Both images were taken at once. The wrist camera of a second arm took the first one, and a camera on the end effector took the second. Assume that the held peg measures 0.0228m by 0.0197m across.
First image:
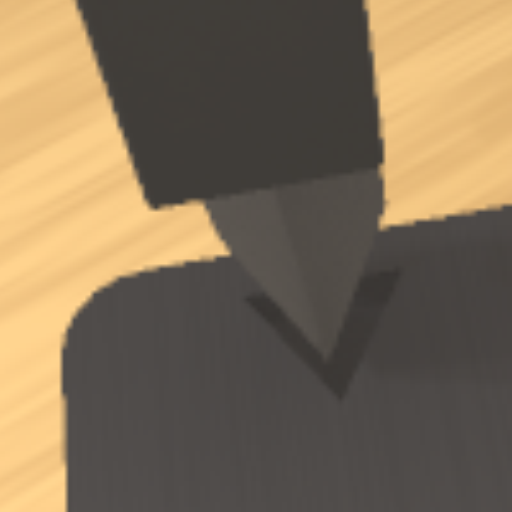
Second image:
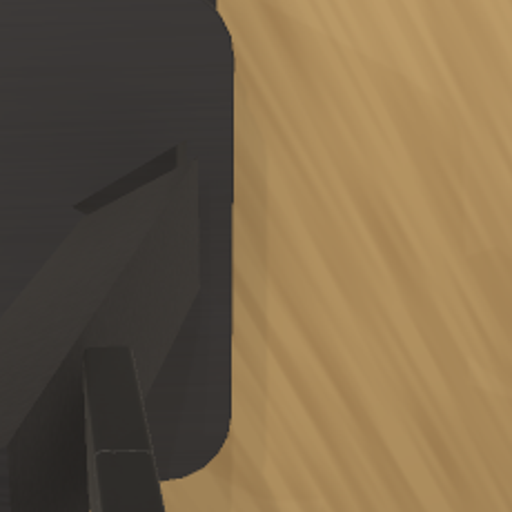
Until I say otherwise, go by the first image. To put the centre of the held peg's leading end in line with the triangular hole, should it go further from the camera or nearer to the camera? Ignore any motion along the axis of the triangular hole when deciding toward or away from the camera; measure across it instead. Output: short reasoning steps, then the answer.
The first image: tip at (311, 268), triangular hole at (328, 321)
The second image: tip at (159, 221), triangular hole at (148, 204)
Let g be the gap along the axis, d the offset away from the first image's camera, and s the offset to the right in the first image
s ≈ -0.8 mm
In the first image it looks 7.3 mm out along the axis: 0.57 g + 0.82 d = 7.3
In the second image it looks 1.0 mm across the axis (right is positive): 0.98 d - 0.2 s = 1.0
Solving: g = 11.6 mm, d = 0.9 mm
Answer: Nearer
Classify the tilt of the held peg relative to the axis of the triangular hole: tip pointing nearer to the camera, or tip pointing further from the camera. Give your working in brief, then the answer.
If it were straight, the held peg would be seen about 37° from end-on
It's seen about 19° from end-on
Its tail end leans 37 - 19 = 18° nearer to the camera, so its tip points further from the camera
Answer: Further
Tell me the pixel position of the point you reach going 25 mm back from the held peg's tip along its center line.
(291, 199)
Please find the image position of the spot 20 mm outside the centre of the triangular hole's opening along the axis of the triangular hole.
(309, 233)
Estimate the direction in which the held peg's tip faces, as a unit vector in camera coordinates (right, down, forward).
[0.06, 0.22, 0.97]
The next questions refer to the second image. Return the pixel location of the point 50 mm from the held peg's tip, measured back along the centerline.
(80, 343)
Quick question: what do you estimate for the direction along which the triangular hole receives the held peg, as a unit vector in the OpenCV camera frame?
[-0.02, -0.27, 0.96]
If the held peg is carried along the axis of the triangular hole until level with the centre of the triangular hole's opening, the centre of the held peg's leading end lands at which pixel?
(152, 199)
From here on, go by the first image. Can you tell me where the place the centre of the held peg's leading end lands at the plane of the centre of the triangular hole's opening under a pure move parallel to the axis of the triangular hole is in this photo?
(322, 317)
